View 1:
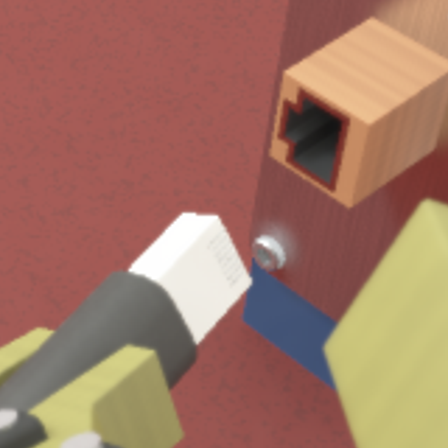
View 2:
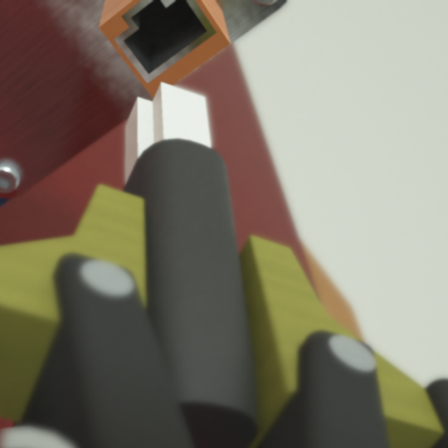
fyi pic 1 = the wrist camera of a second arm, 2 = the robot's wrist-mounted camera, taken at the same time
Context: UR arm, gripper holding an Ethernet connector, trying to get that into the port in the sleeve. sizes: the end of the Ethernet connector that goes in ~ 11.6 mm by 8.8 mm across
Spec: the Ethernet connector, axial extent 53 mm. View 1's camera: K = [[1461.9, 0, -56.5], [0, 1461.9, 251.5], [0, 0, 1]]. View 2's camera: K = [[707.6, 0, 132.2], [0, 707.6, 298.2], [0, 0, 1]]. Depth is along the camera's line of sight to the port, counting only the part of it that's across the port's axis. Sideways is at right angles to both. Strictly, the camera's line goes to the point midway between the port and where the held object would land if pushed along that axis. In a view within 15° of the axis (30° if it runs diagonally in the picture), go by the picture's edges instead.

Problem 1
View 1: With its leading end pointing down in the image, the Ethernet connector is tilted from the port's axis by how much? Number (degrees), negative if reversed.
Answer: -11
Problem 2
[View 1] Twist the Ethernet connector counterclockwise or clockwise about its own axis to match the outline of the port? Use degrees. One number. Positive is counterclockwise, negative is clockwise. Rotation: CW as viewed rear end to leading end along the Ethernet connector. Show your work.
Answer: Across its leading end, its midline runs from (200, 213) to (235, 280)
Matched to the port, that would run from (220, 219) to (216, 274)
So it's rolled about 32° counterclockwise
=> -32
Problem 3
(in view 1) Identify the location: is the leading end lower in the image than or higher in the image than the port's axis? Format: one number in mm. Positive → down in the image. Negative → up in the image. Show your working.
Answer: Leading end at (218, 247), port at (317, 140)
Gap along the axis ≈ 24.7 mm
Pushed straight in, it lands at (335, 167)
Its miss has a component of 32.7 px down in the image
Scale that way ≈ 6.91 px/mm
Offset = 32.7 / 6.91 = 4.7 mm
=> 4.7
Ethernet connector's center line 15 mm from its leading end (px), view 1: (154, 316)
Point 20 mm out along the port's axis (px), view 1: (222, 203)
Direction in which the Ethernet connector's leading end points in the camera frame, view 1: [0.65, -0.61, 0.45]
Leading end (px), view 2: (167, 122)
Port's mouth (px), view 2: (165, 35)
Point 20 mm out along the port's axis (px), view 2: (165, 78)
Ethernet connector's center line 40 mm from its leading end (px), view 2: (179, 338)
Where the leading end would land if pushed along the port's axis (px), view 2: (165, 63)
